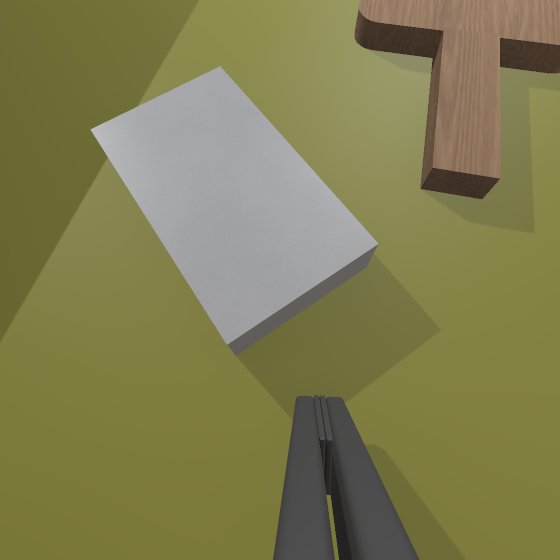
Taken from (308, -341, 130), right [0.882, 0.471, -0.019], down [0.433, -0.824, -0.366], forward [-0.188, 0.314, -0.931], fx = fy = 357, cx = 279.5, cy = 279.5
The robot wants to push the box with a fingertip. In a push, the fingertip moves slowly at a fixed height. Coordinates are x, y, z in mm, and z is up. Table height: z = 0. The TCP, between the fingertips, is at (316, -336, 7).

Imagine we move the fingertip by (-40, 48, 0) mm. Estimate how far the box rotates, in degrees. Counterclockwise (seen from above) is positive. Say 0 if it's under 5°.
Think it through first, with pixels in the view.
The push goes from (318, 418) to (280, 248).
In the view, it goes mostly up.
The center of mass is at (227, 198). Projected to the push's height, it's at (228, 202).
The push's line passes right of the center of mass.
Pushing up, right of the center of mass, turns it counterclockwise.
Answer: 8

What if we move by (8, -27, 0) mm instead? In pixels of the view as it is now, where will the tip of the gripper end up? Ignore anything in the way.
(302, 519)
